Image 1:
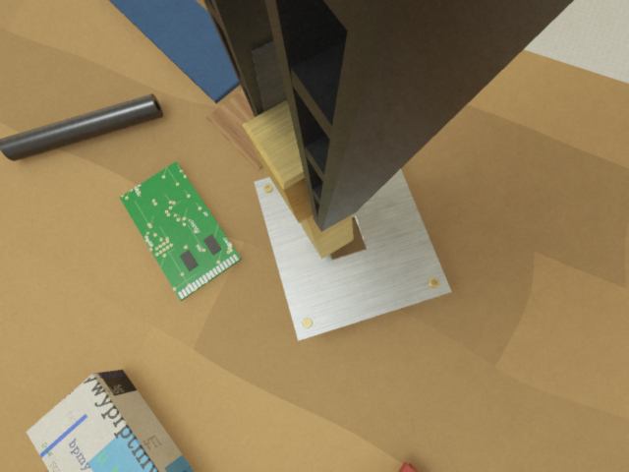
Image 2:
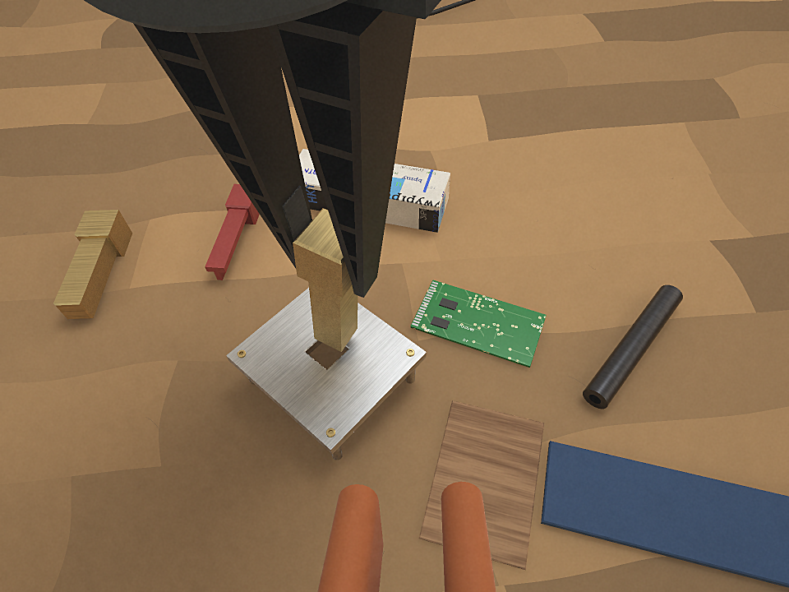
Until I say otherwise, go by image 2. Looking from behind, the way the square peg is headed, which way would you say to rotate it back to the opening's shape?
Clockwise.
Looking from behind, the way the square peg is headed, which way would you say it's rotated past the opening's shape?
Counterclockwise.
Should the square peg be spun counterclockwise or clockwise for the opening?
Clockwise
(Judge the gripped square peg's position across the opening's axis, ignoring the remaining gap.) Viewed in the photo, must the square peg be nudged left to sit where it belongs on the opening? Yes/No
Yes
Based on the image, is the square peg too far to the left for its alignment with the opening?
No
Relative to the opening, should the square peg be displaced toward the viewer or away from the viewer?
Toward the viewer
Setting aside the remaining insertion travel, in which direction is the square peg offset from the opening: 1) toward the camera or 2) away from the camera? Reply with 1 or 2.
2
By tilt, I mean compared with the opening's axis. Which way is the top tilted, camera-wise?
Toward the camera.
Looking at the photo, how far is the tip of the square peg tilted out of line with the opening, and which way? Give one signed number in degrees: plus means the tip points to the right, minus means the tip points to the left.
-5°
